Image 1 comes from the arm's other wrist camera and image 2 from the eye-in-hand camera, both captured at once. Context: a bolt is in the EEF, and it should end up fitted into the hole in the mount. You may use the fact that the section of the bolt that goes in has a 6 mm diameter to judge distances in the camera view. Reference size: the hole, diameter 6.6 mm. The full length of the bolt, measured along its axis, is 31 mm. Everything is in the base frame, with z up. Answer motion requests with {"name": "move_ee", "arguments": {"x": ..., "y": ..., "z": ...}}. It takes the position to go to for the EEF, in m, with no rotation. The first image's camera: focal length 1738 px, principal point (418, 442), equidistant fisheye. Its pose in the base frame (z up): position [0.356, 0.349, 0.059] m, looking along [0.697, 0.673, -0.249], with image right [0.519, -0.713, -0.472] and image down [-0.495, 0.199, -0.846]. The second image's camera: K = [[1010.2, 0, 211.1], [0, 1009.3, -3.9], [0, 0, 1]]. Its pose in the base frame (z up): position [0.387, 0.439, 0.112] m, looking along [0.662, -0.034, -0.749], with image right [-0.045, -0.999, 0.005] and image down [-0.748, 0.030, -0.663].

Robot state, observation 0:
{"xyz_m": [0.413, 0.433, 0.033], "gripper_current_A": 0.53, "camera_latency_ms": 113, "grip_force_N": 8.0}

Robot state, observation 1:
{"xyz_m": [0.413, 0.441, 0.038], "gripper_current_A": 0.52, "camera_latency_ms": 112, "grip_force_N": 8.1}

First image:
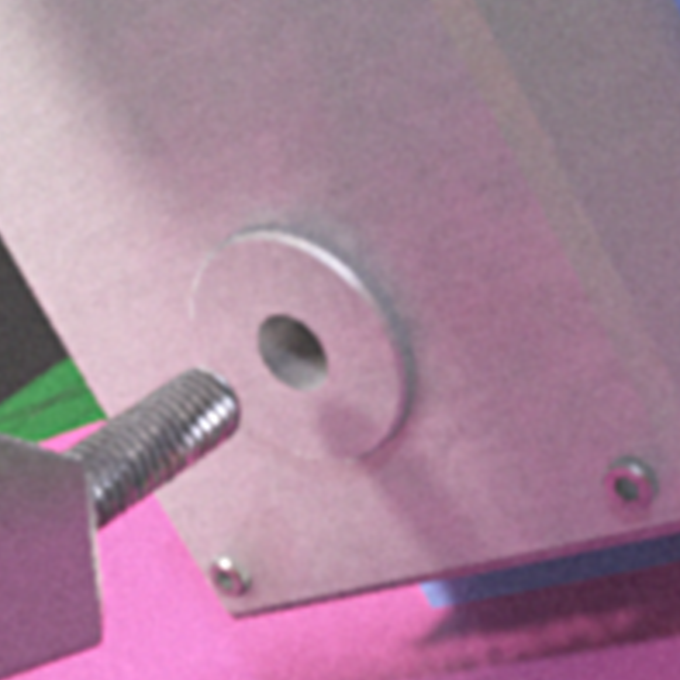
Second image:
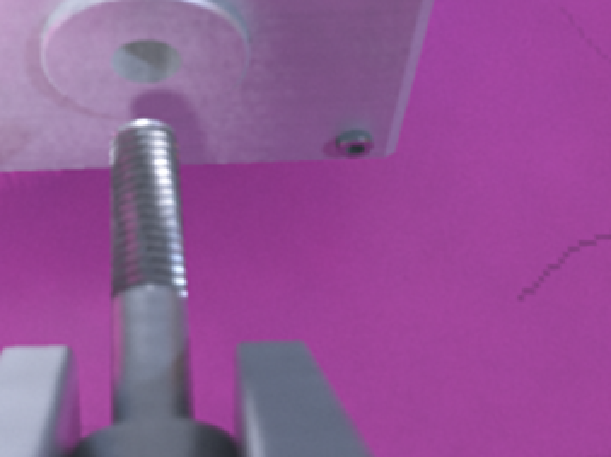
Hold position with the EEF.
{"name": "move_ee", "arguments": {"x": 0.413, "y": 0.441, "z": 0.038}}

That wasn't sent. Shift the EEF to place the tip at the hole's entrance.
{"name": "move_ee", "arguments": {"x": 0.422, "y": 0.441, "z": 0.037}}

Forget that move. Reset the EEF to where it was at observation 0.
{"name": "move_ee", "arguments": {"x": 0.413, "y": 0.433, "z": 0.033}}

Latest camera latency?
112 ms
